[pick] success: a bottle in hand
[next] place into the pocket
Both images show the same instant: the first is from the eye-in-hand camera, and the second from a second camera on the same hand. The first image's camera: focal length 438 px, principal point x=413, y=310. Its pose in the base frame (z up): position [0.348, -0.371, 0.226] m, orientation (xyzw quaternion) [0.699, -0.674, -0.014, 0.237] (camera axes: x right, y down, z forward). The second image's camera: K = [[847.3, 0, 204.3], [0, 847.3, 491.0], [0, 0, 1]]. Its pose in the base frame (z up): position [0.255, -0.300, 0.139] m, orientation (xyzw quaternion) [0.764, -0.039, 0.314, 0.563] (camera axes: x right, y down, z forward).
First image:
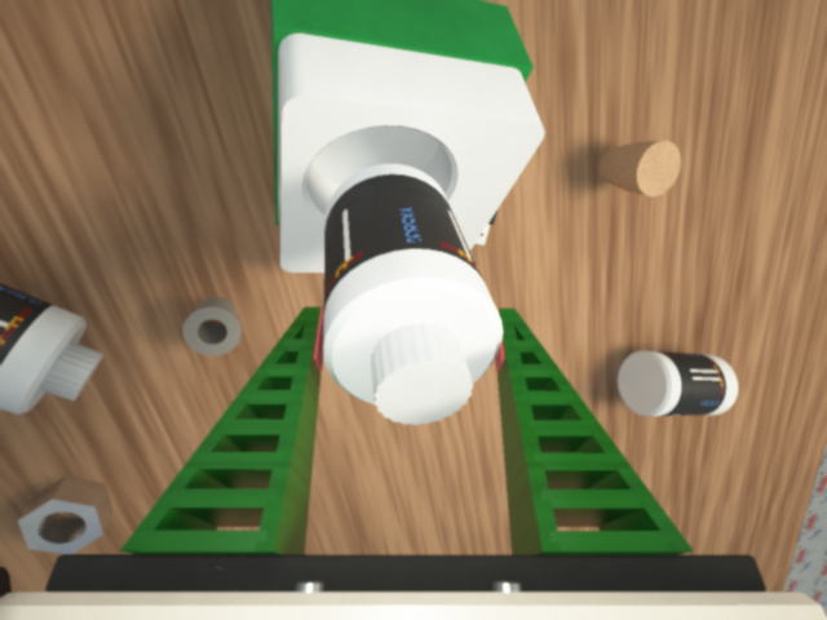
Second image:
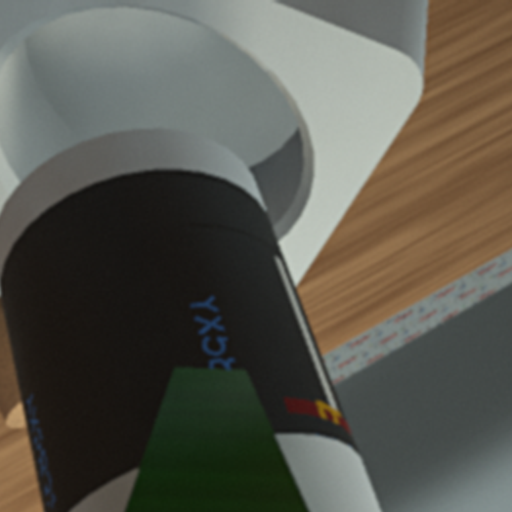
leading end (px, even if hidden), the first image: x=388, y=222
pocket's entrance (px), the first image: x=382, y=188
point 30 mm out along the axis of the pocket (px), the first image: x=393, y=256
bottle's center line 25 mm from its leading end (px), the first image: x=396, y=261
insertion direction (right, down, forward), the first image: [-0.17, -0.89, 0.43]
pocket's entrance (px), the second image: x=146, y=162
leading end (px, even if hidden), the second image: x=127, y=231
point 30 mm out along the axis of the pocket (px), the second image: x=112, y=302
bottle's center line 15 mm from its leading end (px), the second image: x=148, y=303
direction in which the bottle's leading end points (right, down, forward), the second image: [-0.26, -0.88, 0.40]
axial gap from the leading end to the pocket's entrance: 15.3 mm
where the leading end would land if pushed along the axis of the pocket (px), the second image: x=144, y=162
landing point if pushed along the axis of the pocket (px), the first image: x=382, y=189
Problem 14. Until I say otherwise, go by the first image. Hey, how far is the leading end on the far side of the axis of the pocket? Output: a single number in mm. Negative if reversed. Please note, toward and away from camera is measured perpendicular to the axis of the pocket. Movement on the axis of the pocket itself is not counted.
0.4
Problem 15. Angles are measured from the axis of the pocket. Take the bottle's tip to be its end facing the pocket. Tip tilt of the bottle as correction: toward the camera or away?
As correction, the tip should be tilted 23° toward the camera.
